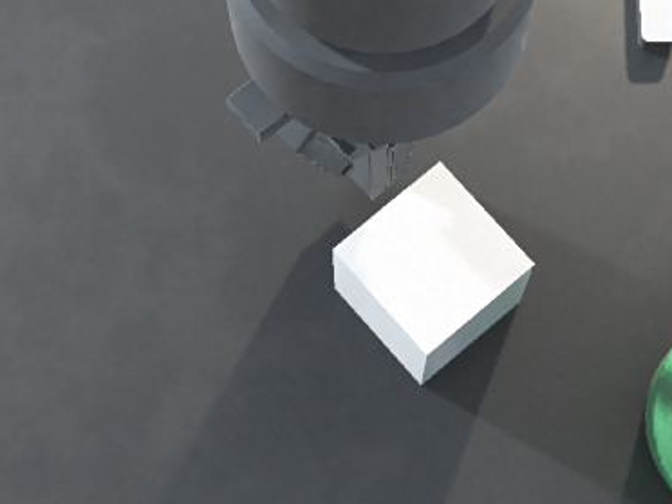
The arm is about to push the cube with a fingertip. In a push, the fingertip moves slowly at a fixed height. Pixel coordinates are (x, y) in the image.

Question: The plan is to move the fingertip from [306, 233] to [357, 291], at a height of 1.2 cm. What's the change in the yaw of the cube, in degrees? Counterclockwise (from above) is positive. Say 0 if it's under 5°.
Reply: 16
